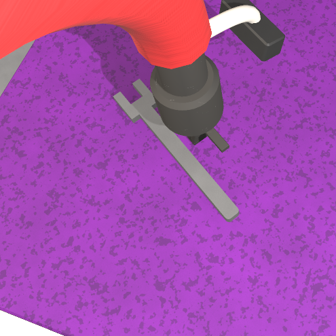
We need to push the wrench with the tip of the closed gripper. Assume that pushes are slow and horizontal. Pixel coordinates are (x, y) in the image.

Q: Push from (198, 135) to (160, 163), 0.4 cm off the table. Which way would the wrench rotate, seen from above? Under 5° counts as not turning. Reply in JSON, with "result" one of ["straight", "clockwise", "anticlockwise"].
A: {"result": "clockwise"}
